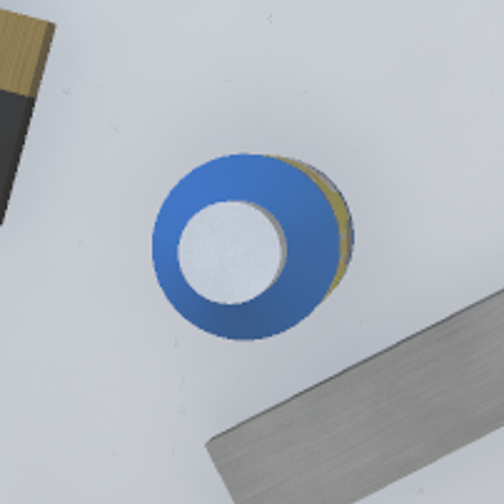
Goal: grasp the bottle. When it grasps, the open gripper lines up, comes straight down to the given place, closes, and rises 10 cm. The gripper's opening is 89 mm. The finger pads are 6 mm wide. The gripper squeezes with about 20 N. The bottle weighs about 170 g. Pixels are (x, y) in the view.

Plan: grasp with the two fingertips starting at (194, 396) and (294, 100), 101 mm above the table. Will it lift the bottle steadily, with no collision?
Yes
